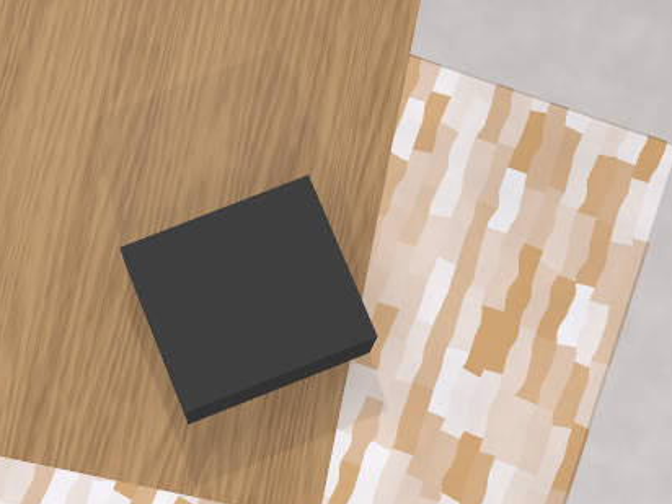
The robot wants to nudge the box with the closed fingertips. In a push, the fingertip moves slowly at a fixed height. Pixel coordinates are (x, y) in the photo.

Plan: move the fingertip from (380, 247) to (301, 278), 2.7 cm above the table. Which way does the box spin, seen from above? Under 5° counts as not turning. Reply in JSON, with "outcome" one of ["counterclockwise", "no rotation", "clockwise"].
{"outcome": "no rotation"}
